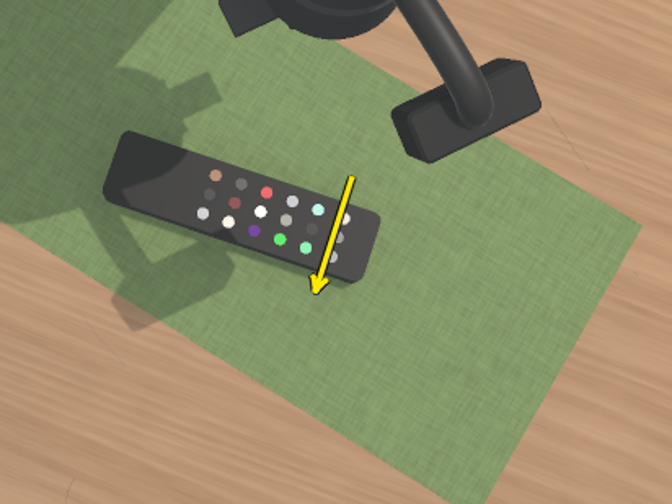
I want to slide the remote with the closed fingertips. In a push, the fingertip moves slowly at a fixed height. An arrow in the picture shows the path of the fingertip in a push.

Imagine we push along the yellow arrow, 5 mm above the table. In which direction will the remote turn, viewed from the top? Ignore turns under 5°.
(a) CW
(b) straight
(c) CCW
a
